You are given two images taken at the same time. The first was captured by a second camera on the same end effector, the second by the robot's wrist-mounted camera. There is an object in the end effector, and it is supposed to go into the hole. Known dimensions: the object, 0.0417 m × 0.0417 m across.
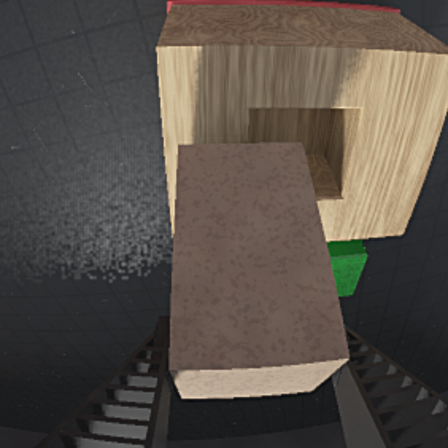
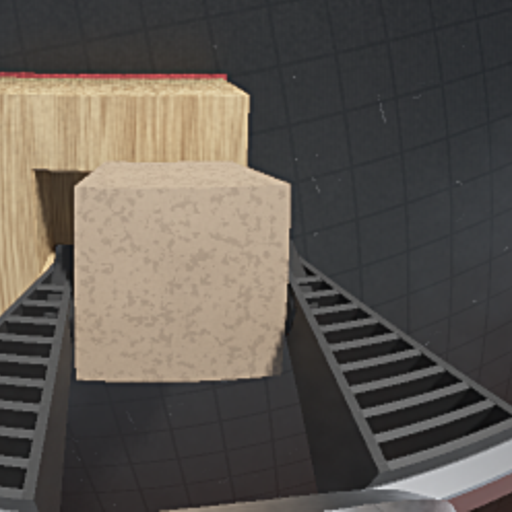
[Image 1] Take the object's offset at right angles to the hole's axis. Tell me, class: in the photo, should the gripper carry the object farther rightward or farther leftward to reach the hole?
It should carry it farther rightward.
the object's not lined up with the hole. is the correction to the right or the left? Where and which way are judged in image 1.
to the right
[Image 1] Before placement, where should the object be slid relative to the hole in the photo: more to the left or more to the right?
It should be slid more to the right.
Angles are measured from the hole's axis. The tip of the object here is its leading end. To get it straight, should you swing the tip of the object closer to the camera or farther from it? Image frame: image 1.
farther
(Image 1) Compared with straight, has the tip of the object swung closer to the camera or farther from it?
closer
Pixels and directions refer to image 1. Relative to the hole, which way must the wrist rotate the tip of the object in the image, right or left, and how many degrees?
Left, 3 degrees
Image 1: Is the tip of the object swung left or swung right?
It's swung right.
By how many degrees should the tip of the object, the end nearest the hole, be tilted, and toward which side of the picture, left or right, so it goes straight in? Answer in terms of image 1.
3° to the left
